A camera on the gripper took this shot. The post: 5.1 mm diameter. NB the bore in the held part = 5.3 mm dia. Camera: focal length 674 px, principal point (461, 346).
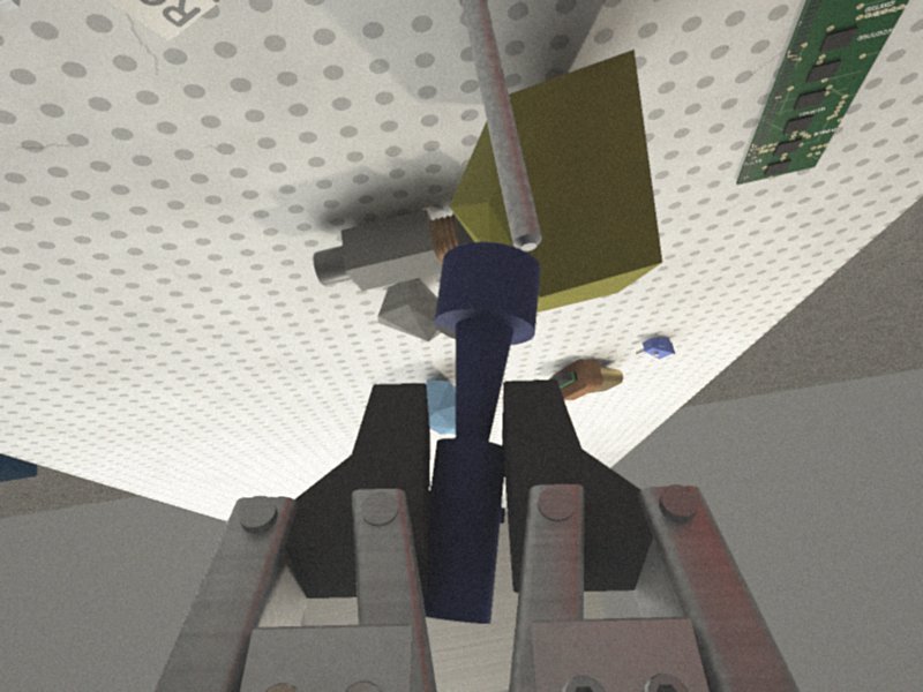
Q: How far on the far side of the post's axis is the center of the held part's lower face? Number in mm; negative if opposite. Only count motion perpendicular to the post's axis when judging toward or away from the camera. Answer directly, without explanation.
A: -3
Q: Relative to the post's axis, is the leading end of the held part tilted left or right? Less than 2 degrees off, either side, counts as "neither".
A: right
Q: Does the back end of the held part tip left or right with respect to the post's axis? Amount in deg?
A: 15.8 degrees left
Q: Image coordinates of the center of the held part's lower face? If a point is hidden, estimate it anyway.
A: (491, 264)
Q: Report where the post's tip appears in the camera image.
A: (528, 247)
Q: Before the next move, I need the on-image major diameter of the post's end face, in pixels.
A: 15
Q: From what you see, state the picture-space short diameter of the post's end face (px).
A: 7
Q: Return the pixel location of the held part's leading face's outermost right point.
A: (540, 266)
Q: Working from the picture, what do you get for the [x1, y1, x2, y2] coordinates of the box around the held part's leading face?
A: [443, 240, 540, 285]
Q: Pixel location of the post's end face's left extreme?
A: (521, 248)
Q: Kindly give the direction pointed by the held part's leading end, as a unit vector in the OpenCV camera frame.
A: [0.11, -0.94, 0.32]
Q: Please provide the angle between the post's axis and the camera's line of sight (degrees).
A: 63.0
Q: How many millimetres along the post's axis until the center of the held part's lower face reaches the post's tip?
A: 3 mm
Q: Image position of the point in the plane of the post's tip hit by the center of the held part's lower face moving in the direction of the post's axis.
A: (488, 248)
